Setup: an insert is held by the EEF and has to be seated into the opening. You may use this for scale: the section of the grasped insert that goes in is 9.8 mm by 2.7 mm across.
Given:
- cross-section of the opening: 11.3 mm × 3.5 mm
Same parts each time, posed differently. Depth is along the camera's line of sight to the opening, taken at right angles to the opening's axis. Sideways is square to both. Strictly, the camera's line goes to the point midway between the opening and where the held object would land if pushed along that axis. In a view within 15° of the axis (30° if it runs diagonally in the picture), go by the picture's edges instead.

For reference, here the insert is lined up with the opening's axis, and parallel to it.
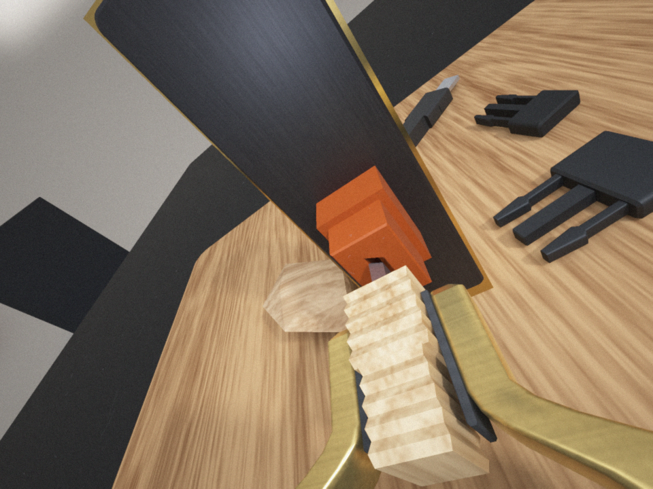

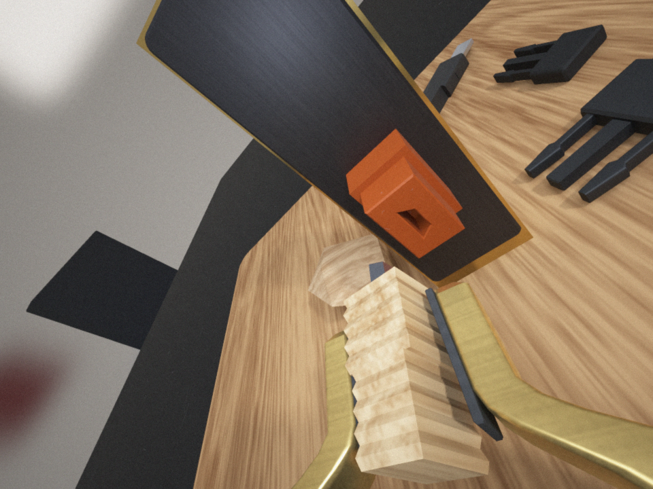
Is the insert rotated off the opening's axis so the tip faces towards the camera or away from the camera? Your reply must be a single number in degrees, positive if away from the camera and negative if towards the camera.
-2
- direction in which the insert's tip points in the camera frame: [0.01, -0.69, 0.73]

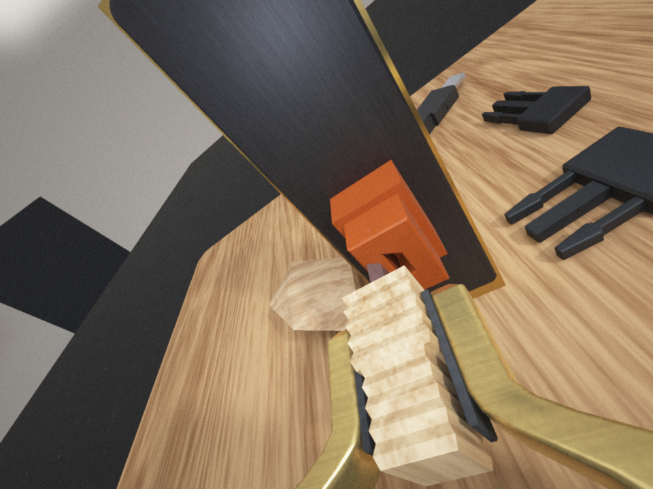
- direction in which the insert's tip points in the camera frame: [-0.07, -0.64, 0.76]

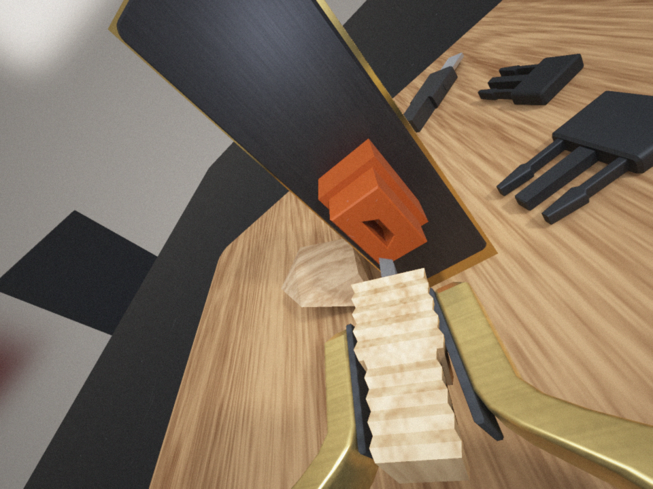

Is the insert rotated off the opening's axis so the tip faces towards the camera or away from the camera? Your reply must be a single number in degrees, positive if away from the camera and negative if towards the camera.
-1
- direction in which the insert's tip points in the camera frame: [0.02, -0.68, 0.73]

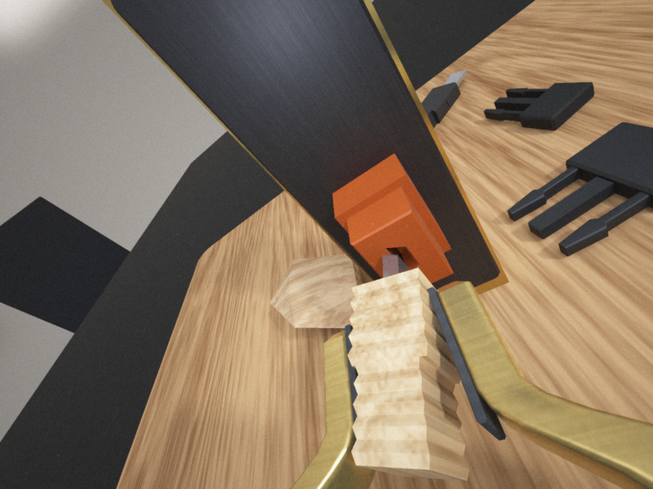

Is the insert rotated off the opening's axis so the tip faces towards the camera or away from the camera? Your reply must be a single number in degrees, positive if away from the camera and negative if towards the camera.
-6
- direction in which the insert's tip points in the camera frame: [0.09, -0.76, 0.64]

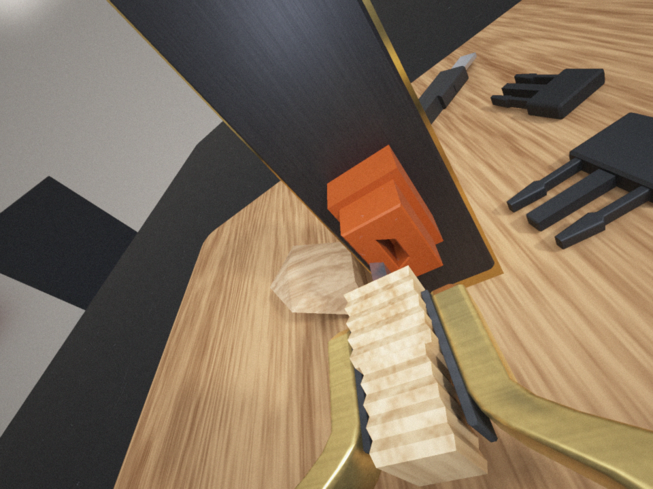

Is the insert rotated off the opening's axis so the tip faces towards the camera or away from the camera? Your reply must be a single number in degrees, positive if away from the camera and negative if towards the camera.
2
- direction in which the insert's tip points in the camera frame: [-0.04, -0.65, 0.76]

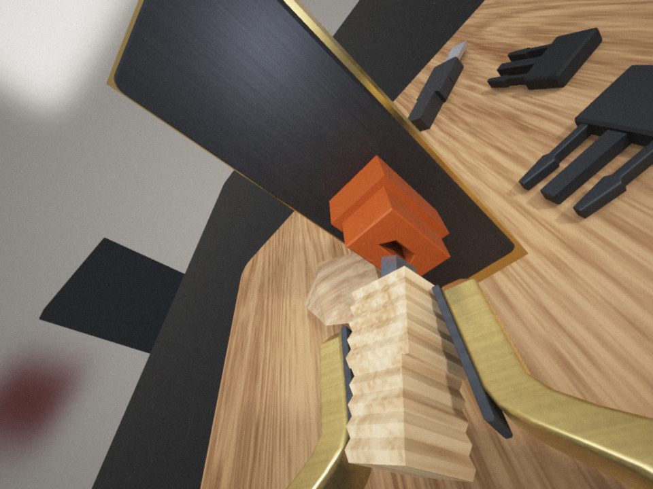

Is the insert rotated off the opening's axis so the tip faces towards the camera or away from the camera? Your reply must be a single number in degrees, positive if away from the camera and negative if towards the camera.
-5
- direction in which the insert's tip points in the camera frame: [0.12, -0.76, 0.64]

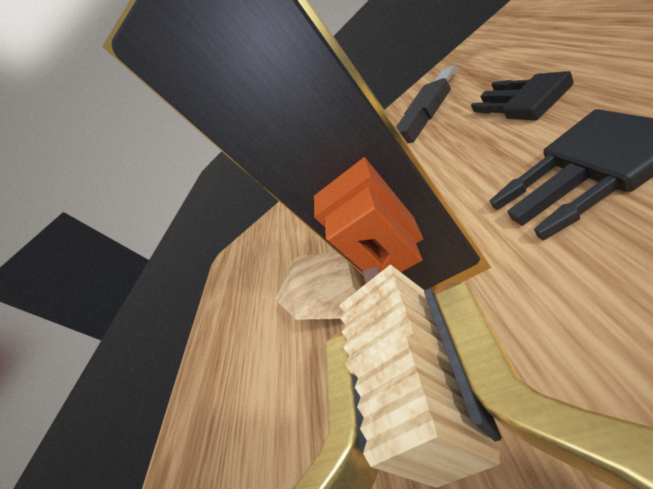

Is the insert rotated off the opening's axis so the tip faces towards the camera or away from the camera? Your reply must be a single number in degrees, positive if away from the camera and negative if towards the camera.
5
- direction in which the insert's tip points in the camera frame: [-0.05, -0.57, 0.82]
